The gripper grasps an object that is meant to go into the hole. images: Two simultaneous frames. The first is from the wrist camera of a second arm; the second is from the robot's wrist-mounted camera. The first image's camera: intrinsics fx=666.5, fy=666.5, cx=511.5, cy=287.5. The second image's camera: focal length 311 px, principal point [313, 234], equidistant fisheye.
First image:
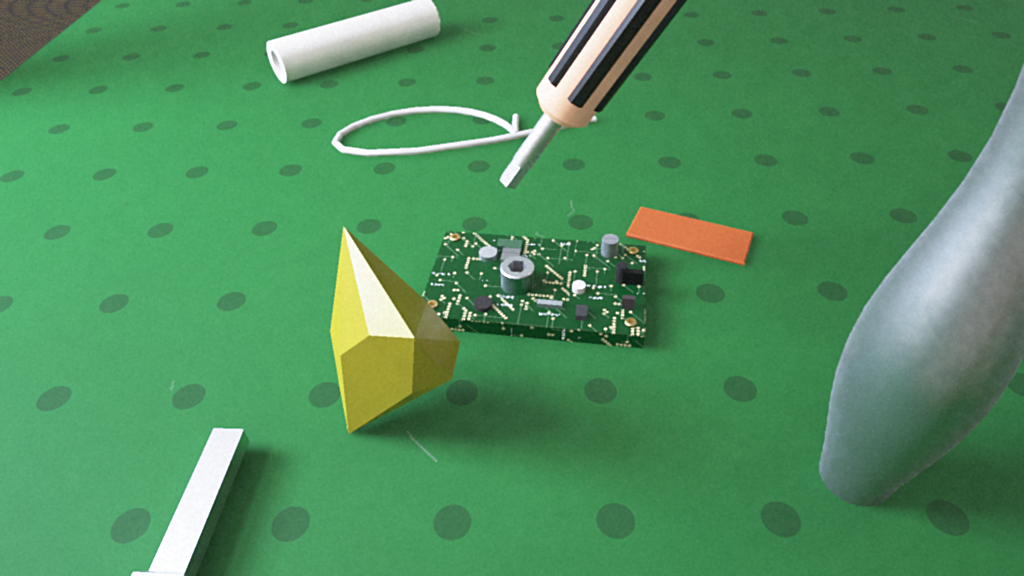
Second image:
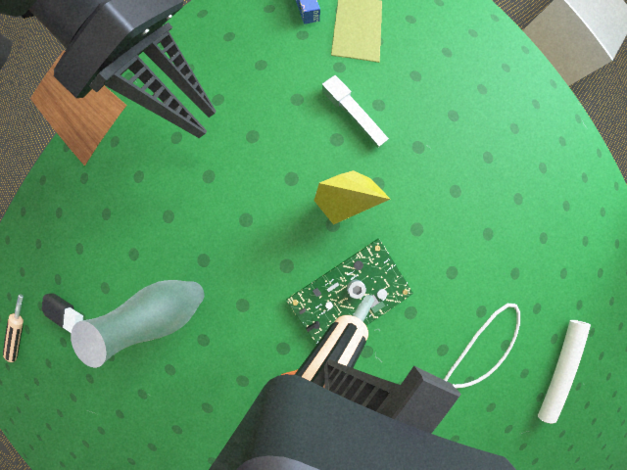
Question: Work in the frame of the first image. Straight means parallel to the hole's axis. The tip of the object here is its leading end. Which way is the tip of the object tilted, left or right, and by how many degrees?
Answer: Left, 32 degrees
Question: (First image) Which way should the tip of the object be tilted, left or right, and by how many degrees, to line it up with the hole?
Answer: Right, 32 degrees
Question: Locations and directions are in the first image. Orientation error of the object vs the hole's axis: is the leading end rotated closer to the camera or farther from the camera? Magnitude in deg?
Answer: Farther, 4 degrees
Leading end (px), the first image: [507, 182]
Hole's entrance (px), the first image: [517, 266]
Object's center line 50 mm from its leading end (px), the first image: [588, 70]
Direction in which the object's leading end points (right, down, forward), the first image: [-0.50, 0.60, 0.63]
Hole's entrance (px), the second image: [357, 290]
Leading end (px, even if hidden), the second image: [369, 298]
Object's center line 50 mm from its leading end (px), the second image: [341, 346]
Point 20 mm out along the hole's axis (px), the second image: [361, 295]
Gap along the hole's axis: 39.0 mm
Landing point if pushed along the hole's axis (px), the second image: [360, 288]
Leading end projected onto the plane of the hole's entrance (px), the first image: [510, 265]
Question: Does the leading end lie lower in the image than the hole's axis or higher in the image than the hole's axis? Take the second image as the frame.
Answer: Higher
